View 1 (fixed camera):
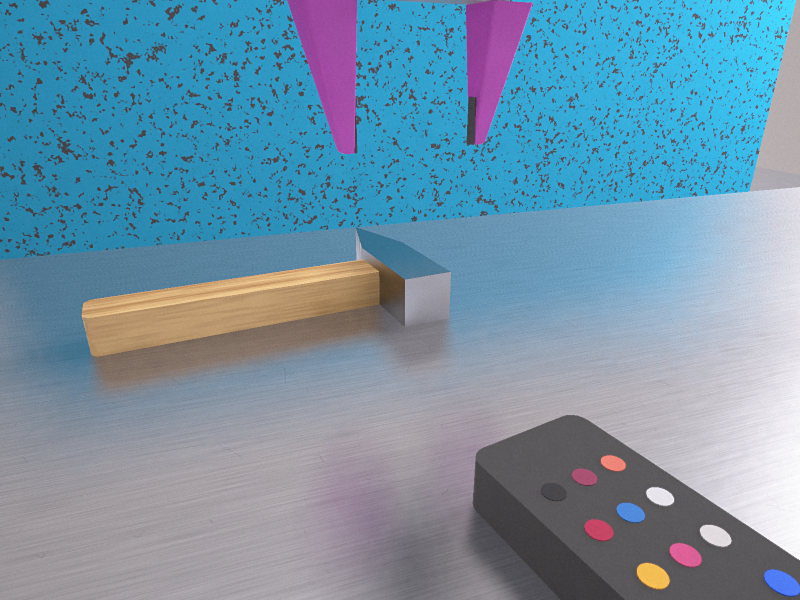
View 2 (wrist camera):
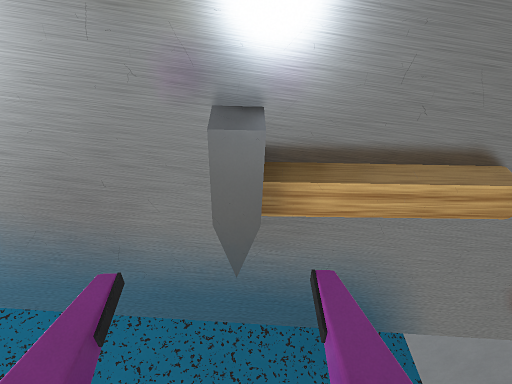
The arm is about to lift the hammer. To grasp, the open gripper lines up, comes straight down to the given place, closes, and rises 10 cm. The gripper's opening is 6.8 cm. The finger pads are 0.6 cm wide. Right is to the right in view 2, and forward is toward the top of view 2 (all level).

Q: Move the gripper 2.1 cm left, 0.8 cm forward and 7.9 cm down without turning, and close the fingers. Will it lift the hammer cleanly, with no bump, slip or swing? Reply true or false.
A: false

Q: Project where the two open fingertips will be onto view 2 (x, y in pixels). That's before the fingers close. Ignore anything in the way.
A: (123, 148) and (251, 146)

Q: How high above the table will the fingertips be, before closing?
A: 0.9 cm

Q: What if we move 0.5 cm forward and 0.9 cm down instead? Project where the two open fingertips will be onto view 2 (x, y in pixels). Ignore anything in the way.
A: (127, 247) and (308, 245)

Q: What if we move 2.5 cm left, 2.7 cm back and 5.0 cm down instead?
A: (114, 234) and (244, 232)

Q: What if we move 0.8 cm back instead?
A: (128, 291) and (308, 288)

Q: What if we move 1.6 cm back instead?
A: (132, 304) and (306, 301)

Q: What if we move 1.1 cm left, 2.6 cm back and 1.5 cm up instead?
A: (98, 354) and (280, 350)

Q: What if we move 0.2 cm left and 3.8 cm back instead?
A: (139, 334) and (297, 331)

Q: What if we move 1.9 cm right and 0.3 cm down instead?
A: (176, 270) and (360, 267)
